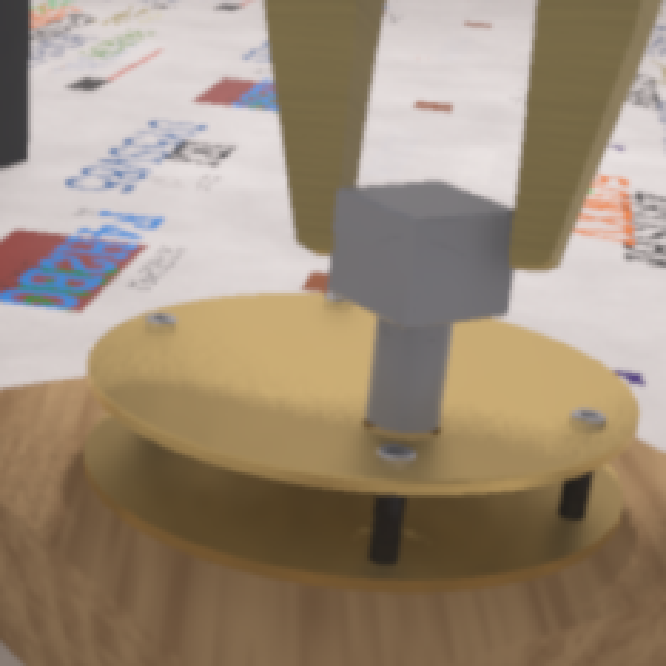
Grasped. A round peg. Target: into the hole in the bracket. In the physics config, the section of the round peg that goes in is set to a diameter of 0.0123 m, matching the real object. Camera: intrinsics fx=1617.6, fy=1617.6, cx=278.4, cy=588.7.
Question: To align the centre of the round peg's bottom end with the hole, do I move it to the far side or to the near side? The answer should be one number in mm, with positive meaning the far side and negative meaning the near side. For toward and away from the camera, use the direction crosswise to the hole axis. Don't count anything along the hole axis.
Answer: 0
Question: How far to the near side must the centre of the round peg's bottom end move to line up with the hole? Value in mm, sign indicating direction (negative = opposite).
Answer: 0
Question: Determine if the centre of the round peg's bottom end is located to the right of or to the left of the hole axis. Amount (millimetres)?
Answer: 0 mm
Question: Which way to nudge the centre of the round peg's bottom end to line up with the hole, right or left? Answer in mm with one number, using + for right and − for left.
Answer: 0
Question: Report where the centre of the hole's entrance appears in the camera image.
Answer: [402, 426]
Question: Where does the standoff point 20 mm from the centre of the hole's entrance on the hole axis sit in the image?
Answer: [416, 306]
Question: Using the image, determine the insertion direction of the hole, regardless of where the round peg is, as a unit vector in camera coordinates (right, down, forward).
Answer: [-0.08, 0.89, 0.45]
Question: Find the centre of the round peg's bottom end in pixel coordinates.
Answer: [402, 418]
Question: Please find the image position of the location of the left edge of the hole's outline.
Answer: [363, 421]
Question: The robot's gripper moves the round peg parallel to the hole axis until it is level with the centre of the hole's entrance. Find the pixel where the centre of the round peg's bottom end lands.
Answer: [401, 425]
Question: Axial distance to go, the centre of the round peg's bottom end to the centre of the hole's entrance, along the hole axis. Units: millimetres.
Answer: 1 mm
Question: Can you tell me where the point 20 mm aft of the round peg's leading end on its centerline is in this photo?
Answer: [417, 298]
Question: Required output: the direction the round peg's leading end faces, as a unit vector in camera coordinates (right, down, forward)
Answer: [-0.08, 0.89, 0.45]
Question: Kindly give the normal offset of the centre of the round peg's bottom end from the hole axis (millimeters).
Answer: 0
